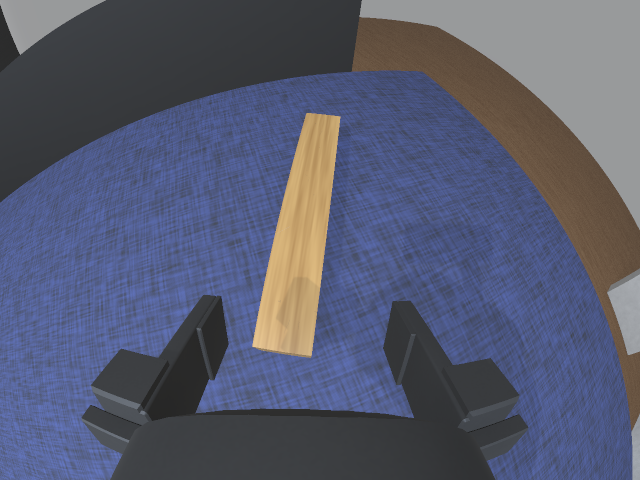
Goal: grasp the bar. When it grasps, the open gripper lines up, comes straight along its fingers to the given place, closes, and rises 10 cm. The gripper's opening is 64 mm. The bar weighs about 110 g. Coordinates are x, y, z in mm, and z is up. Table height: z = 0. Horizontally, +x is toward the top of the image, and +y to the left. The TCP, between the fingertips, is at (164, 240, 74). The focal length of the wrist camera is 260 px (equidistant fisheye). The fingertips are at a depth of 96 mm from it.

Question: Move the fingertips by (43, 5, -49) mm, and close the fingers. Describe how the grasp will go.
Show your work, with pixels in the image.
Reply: Open fingertips: (247, 267) and (349, 270)
Their height above the table: 24 mm
Way in: clear.
The fingers overlap it by 14 mm from their tips.
Width at the pads: 34 mm
Once gripped, the pads press on it about 5° from head-on.
Weight: about 110 g
Center of mass: (307, 207)
The pads can hold that.
Answer: It's held firmly, and lifts cleanly.

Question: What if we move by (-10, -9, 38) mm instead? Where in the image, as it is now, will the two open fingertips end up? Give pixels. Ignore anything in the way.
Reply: (210, 332) and (459, 332)

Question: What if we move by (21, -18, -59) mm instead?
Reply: (283, 307) and (384, 308)
